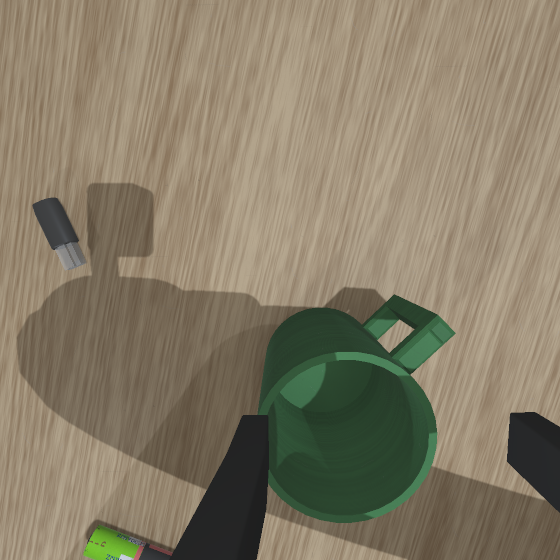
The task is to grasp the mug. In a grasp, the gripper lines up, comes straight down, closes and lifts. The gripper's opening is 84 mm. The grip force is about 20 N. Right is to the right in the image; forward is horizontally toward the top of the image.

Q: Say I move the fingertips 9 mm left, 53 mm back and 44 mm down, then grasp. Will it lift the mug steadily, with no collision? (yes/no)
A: no
